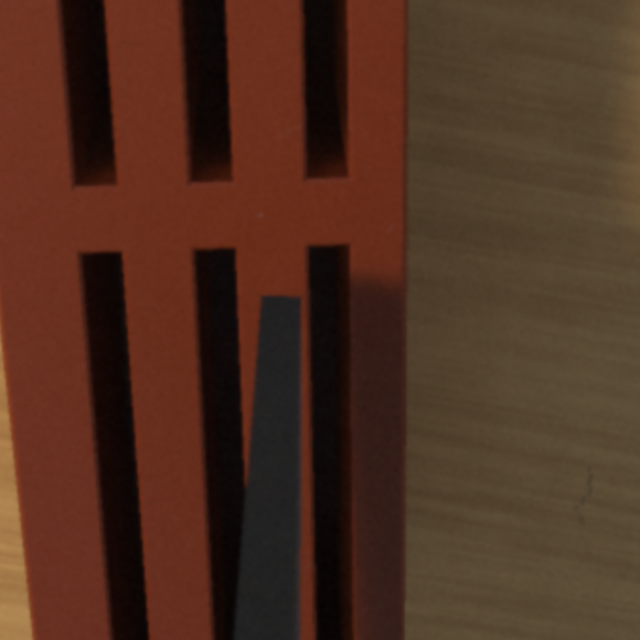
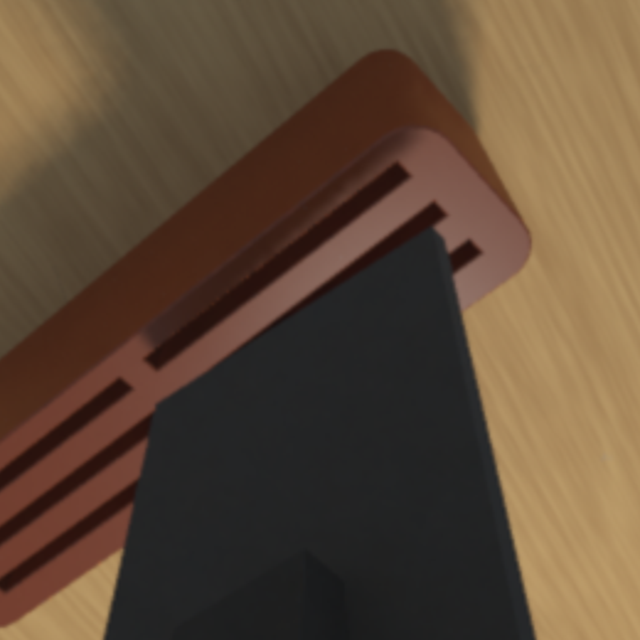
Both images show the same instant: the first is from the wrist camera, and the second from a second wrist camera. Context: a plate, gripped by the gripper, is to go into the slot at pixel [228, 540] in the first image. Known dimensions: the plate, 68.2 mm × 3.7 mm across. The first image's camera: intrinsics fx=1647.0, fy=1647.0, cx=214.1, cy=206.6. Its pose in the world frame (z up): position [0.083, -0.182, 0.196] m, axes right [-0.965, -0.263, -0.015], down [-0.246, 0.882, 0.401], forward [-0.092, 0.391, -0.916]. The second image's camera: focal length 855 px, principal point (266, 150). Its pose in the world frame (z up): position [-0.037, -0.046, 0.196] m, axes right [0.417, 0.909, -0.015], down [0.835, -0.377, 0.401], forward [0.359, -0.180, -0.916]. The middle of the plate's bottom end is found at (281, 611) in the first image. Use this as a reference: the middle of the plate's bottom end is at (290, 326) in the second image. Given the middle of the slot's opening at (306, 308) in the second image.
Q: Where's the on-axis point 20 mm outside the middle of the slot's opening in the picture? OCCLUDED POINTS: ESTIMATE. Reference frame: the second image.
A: (310, 370)
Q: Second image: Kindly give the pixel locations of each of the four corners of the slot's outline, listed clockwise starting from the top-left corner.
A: (180, 391), (434, 201), (447, 215), (193, 402)
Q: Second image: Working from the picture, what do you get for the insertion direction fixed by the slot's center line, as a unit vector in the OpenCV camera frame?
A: [0.01, -0.40, 0.92]
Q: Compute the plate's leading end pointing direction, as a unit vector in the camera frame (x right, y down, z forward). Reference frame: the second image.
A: [0.05, -0.48, 0.88]
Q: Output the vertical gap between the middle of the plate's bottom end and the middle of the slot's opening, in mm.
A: 12.3
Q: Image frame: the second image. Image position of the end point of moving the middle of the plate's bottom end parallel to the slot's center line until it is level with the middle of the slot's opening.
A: (289, 290)
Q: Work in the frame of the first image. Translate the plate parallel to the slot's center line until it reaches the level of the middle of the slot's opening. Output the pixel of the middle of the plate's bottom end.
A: (279, 539)
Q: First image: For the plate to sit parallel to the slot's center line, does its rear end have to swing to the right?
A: Yes
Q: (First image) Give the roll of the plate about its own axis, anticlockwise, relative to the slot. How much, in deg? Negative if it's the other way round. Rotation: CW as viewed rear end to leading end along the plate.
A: -1
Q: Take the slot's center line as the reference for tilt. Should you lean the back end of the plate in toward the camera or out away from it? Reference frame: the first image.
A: away
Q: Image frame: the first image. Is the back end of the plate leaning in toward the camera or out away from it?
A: toward
